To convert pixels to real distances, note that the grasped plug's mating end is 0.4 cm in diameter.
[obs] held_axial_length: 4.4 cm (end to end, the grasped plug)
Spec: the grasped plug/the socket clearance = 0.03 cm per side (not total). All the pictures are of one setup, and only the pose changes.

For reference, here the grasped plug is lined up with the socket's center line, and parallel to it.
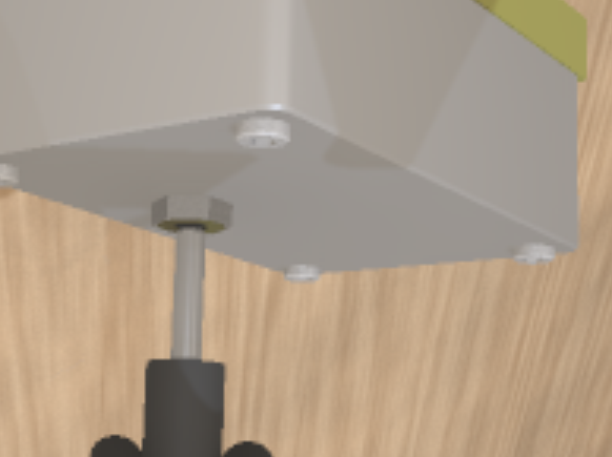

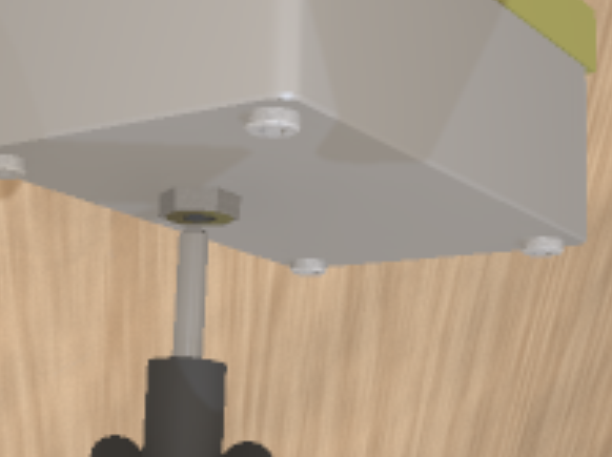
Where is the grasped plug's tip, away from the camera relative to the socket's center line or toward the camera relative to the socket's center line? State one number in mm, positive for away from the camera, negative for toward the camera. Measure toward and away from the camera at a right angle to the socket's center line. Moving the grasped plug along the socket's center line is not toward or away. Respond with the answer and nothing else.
2.3

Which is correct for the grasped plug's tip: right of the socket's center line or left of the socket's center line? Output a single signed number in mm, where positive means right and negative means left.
-0.6
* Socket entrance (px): x=199, y=218
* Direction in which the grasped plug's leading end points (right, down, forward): [0.06, -0.98, 0.21]

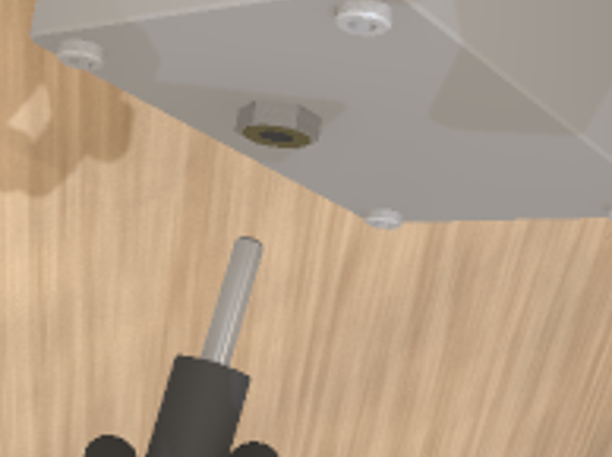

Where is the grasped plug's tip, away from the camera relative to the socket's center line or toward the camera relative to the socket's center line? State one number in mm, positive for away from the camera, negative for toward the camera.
8.7

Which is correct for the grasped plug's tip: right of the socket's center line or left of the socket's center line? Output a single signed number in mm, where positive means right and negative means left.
-1.3
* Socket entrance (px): x=276, y=136
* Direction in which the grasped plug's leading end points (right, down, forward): [0.29, -0.94, 0.18]

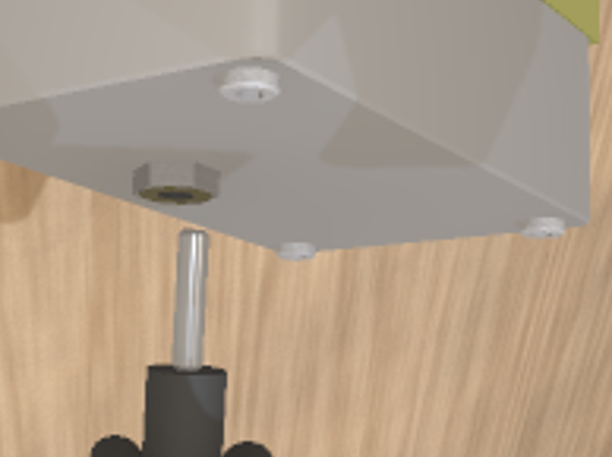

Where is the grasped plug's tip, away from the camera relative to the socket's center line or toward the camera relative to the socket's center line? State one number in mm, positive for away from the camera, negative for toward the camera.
5.7

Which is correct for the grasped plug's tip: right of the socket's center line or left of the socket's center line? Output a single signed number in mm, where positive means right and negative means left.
2.5
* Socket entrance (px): x=175, y=195
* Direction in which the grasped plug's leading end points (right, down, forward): [0.05, -1.00, -0.08]

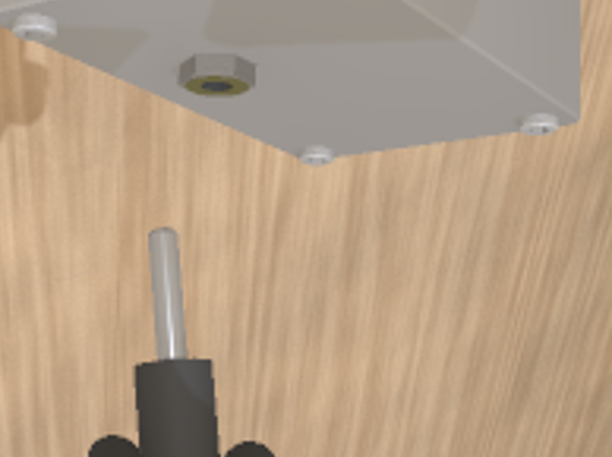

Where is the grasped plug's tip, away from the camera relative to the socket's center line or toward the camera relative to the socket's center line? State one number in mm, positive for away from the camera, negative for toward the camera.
-7.6

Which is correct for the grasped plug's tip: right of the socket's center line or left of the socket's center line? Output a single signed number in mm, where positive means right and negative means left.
-6.6
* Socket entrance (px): x=216, y=86
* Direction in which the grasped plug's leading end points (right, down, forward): [-0.07, -0.98, 0.17]

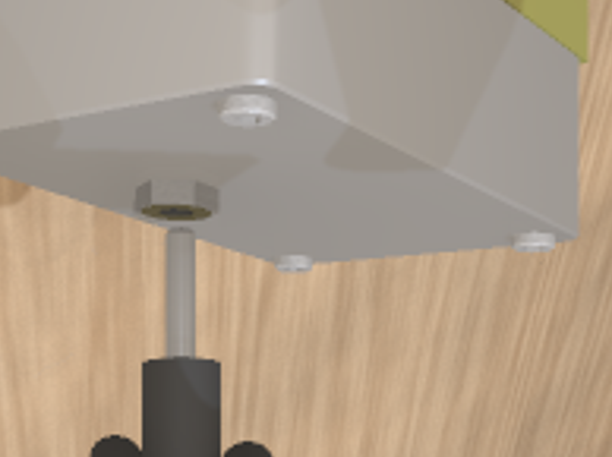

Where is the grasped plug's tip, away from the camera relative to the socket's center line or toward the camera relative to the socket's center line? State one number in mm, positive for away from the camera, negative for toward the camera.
8.8

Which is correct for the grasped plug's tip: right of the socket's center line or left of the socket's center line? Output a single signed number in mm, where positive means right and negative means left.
0.7
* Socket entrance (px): x=176, y=212
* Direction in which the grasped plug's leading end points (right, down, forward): [0.01, -0.98, 0.20]

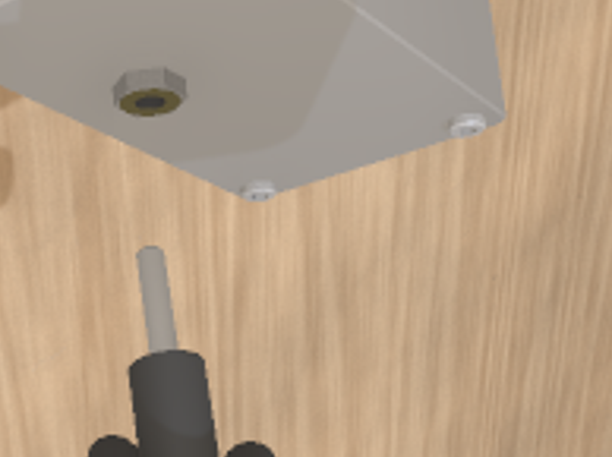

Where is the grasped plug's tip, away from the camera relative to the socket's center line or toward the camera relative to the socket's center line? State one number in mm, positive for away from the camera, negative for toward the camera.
-0.9

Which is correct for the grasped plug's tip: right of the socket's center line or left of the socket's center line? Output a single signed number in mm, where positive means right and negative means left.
-1.3
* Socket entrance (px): x=150, y=102
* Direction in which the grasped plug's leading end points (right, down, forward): [-0.11, -0.88, 0.47]

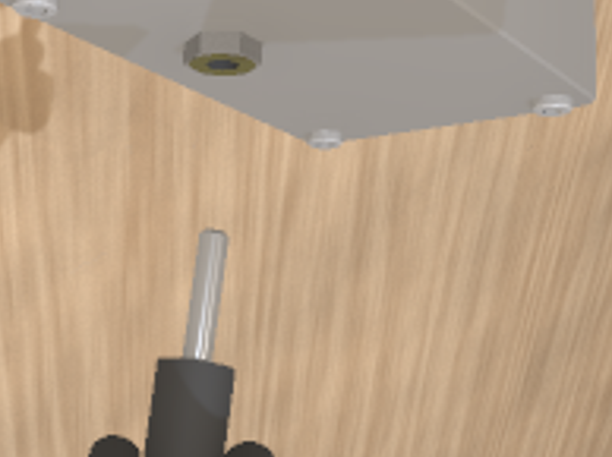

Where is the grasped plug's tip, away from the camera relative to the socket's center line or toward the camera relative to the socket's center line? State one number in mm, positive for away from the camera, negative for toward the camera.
-2.2

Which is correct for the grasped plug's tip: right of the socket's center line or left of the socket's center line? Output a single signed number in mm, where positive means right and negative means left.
-0.2
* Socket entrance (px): x=222, y=64
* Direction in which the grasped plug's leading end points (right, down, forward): [0.15, -0.98, 0.17]
